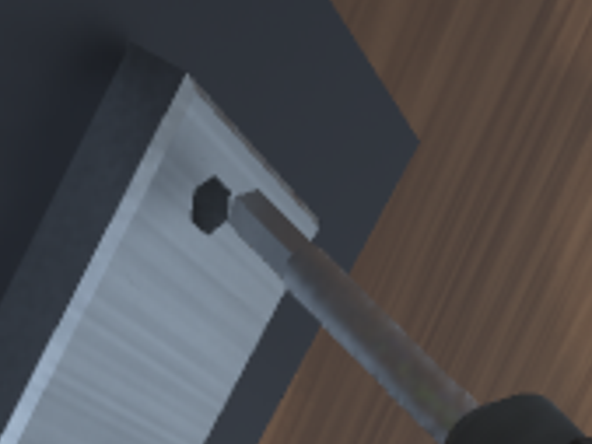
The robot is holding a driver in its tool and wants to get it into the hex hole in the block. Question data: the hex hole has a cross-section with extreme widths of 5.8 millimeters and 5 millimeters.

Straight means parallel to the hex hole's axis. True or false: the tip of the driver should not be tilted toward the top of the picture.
True

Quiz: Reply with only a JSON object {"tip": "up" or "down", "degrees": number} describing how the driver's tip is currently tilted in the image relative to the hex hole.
{"tip": "up", "degrees": 12}

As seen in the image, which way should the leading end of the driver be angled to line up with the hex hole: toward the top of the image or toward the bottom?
bottom

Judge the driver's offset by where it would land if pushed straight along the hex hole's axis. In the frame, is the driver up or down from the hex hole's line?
It's up from the line in the frame.

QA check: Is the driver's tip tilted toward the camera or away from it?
The tip is tilted 12° away from the camera.
